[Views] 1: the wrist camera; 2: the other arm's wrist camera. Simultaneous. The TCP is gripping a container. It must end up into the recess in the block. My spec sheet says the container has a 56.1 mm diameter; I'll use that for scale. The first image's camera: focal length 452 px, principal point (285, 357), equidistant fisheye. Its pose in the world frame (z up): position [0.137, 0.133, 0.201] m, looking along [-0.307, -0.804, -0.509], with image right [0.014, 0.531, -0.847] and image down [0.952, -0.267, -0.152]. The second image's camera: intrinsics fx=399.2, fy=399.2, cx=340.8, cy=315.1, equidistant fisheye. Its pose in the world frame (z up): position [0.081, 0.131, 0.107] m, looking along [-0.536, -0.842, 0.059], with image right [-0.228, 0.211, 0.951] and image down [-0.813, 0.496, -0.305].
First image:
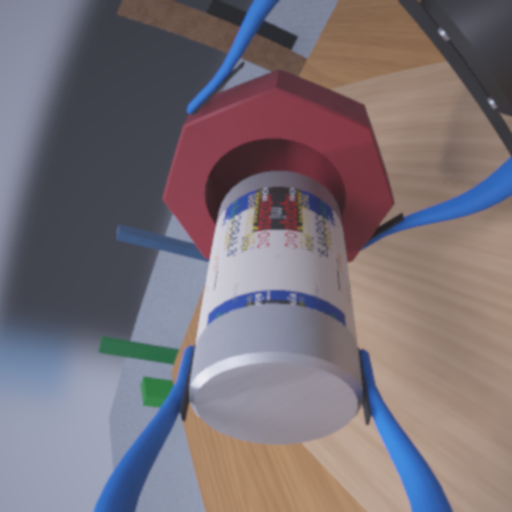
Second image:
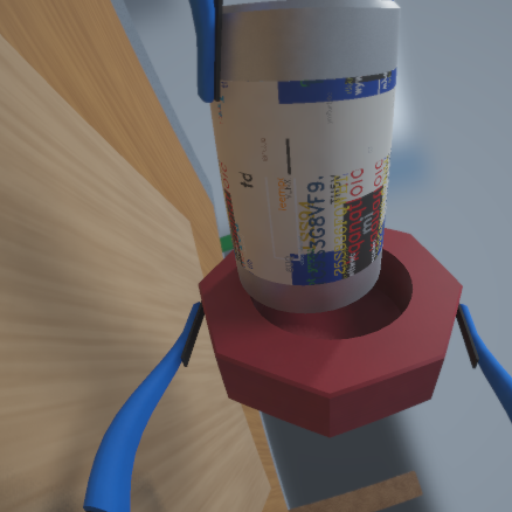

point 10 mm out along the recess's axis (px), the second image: (331, 258)
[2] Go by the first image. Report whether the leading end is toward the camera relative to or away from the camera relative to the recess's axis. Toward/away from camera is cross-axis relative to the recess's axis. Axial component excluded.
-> away
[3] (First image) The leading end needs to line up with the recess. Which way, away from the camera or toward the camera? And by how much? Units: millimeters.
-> 9.8 mm toward
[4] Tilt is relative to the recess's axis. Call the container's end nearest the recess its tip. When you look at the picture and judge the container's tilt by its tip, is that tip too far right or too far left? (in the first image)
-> The tip is too far left.
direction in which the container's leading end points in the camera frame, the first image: [0.00, -0.81, 0.59]
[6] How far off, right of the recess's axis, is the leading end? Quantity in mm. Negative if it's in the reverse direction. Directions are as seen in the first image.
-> 3.1
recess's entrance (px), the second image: (331, 279)
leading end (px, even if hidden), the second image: (309, 266)
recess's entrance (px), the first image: (274, 200)
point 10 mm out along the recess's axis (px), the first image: (273, 213)
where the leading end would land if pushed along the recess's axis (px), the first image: (279, 217)
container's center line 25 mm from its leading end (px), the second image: (306, 212)
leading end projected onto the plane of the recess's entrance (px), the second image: (309, 271)
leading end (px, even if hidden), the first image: (279, 220)
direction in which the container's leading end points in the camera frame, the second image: [-0.01, 0.70, 0.72]
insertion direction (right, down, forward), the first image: [0.04, -0.82, 0.58]
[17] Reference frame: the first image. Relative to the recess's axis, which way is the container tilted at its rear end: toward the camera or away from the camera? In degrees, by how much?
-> 1.3 deg toward
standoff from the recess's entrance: 2.1 mm
